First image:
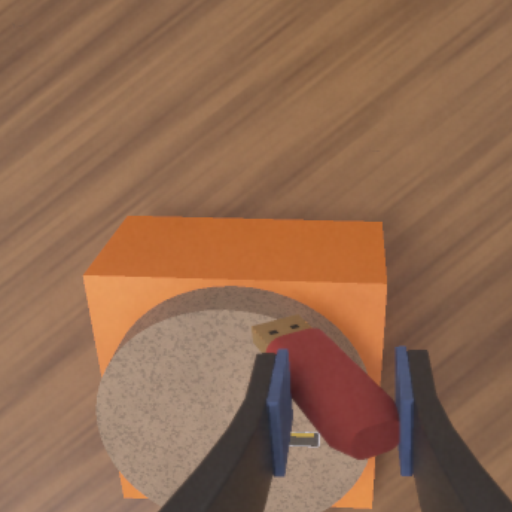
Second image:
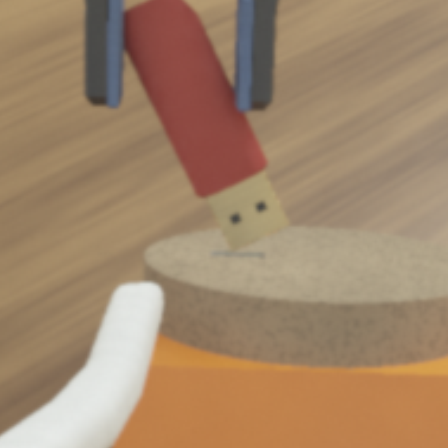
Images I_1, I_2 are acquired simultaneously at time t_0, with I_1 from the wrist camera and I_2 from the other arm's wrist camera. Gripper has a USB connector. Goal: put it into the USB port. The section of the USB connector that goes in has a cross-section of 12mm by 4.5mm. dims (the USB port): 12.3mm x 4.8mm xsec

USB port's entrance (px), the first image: (297, 438)
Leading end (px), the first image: (275, 328)
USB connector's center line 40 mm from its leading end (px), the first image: (353, 414)
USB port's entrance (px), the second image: (238, 254)
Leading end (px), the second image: (259, 236)
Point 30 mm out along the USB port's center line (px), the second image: (243, 126)
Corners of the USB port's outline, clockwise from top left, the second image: (211, 251), (264, 253), (264, 257), (211, 255)
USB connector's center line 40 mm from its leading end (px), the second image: (168, 45)
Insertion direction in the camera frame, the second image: [-0.04, 0.99, 0.14]
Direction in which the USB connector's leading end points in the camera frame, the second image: [0.42, 0.88, 0.21]
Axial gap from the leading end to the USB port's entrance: 13.3 mm
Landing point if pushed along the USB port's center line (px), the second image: (257, 304)
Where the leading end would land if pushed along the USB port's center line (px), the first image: (281, 301)
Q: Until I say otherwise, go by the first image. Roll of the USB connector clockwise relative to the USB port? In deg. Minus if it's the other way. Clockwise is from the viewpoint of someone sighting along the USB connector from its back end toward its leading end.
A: -4
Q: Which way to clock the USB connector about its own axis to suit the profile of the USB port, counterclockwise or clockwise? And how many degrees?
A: Clockwise, 4°
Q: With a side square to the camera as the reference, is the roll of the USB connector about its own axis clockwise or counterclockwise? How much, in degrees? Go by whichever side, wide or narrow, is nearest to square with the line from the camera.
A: Clockwise, 32°
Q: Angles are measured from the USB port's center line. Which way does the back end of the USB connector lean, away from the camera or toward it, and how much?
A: Toward the camera, 8 degrees.
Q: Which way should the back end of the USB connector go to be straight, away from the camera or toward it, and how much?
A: Away from the camera, 8 degrees.
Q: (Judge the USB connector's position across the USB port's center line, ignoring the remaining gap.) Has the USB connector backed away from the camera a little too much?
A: No
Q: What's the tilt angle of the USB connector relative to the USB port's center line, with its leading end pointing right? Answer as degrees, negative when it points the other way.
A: -26
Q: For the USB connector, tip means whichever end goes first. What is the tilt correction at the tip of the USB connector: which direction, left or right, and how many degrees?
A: Right, 26°
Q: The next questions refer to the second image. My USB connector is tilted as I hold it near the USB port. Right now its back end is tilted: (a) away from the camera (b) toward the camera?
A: b
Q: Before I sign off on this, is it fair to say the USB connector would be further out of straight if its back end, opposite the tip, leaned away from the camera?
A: No
